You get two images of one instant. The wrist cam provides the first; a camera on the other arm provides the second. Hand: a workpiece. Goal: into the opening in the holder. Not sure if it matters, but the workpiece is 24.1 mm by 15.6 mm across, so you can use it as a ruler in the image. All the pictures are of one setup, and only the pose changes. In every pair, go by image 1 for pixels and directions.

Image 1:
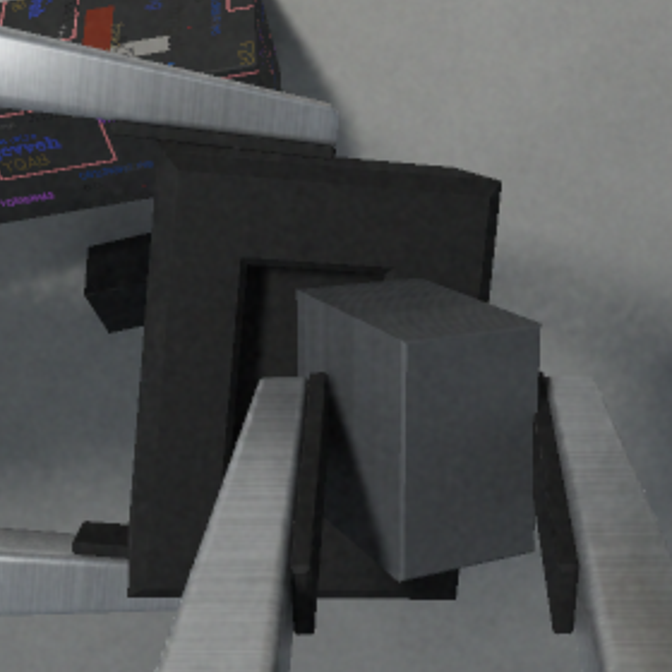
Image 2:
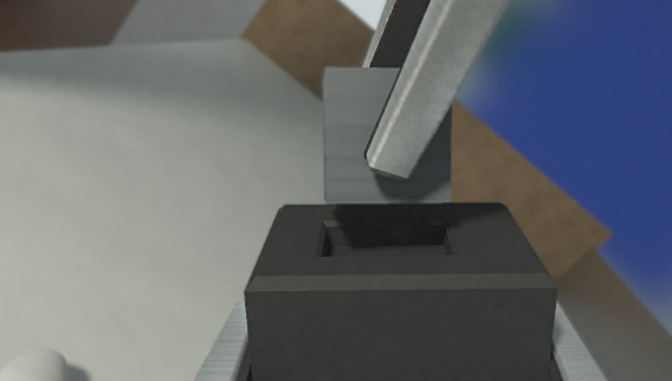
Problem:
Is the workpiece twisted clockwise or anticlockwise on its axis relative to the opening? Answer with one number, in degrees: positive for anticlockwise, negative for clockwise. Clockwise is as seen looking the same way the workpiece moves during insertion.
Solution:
6
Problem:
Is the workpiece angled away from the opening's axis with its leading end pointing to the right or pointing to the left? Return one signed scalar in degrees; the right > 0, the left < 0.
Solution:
-15
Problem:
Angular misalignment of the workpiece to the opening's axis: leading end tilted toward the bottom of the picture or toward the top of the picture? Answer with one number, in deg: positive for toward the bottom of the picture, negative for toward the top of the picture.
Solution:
-2
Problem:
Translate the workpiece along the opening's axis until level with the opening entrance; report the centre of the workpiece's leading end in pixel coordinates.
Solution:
[350, 373]

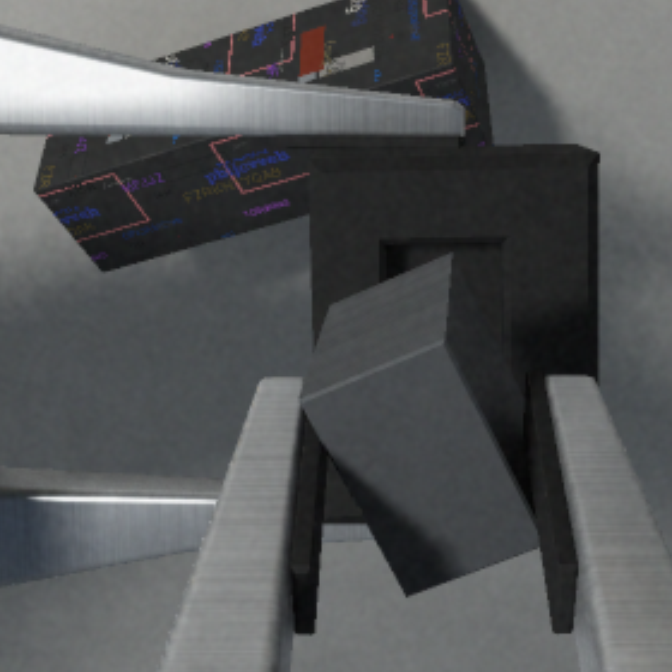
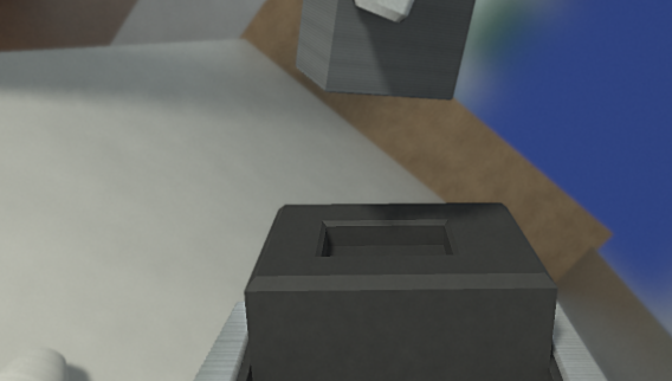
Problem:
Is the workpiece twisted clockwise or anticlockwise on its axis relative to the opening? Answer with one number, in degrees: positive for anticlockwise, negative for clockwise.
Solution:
24
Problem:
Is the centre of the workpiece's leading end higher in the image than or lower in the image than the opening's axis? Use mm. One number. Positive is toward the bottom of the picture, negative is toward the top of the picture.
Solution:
-2
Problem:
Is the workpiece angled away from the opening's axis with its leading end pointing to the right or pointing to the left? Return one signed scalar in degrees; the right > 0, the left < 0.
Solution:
4
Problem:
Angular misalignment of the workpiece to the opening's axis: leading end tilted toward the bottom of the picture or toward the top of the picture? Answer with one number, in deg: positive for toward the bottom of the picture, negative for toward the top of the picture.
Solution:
-10
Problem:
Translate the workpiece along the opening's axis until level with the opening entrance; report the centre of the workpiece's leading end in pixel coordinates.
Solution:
[428, 315]

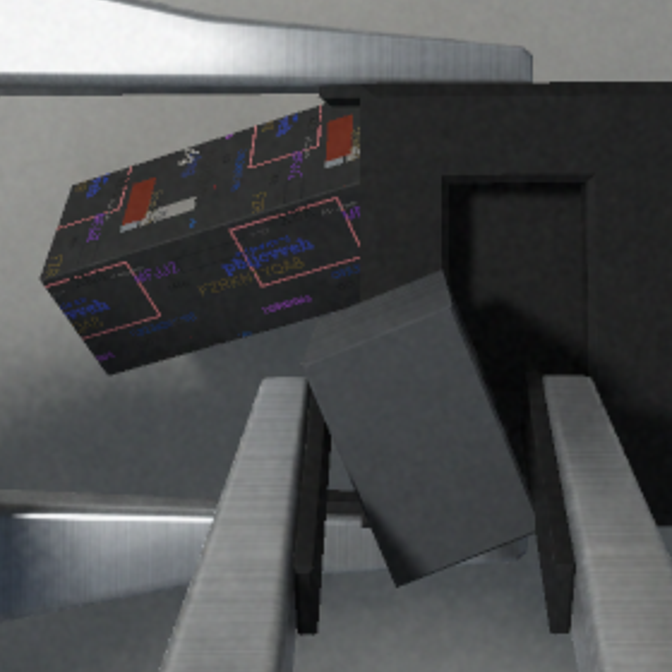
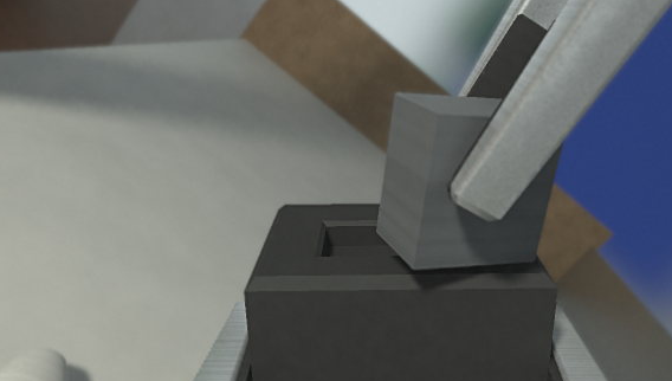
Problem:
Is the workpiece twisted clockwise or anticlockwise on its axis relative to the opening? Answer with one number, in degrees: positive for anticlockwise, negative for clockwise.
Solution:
22
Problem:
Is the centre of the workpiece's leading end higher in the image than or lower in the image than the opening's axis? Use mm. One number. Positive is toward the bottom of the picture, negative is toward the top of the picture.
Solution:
12
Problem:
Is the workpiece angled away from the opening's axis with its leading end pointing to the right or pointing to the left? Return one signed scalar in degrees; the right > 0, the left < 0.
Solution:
0
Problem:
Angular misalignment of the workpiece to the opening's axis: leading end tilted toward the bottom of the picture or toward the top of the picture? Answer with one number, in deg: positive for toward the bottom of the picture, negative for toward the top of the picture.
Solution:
-8
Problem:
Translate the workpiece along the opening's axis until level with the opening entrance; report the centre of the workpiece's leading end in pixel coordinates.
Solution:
[418, 386]

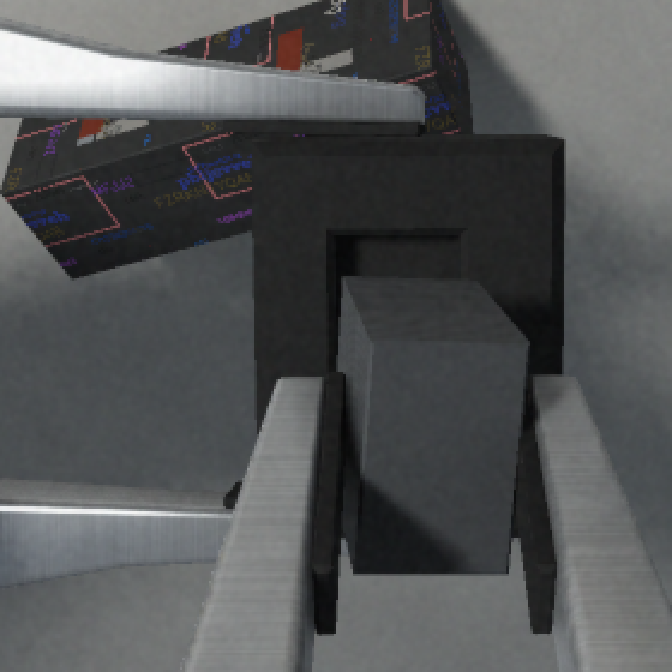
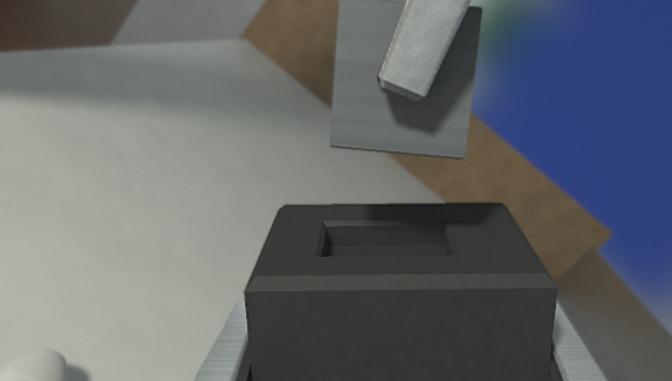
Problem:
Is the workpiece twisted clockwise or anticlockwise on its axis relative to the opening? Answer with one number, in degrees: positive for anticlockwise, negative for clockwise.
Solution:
-4
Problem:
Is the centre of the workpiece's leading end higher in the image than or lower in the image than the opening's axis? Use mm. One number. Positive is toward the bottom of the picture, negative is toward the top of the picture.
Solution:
2
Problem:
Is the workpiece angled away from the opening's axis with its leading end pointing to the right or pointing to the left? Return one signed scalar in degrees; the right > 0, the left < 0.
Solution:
-8
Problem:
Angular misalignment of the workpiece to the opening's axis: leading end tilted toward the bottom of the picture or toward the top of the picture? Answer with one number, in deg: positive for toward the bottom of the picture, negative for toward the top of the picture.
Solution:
-5
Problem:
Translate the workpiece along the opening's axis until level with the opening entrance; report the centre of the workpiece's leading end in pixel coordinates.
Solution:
[401, 346]

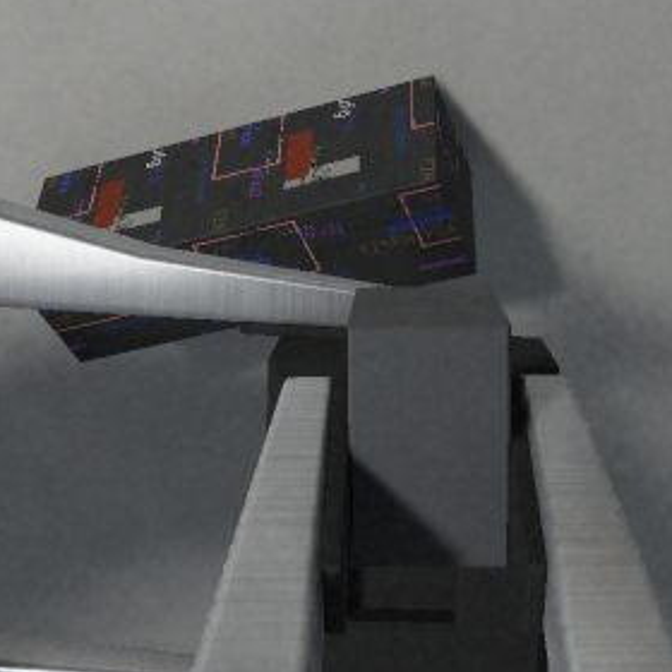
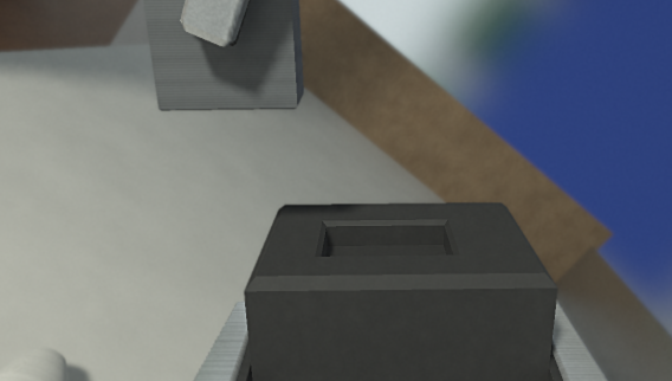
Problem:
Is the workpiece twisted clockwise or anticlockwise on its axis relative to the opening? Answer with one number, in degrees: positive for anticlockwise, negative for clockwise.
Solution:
2
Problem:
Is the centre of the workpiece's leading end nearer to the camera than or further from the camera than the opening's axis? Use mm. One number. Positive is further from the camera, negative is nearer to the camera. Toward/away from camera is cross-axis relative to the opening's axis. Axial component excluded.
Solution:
-28
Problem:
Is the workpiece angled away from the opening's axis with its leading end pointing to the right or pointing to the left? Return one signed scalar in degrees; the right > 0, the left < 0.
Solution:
0
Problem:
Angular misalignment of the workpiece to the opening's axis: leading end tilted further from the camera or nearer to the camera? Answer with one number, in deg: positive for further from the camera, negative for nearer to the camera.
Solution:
0
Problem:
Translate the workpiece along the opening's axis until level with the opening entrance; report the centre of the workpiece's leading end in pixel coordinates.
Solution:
[419, 345]
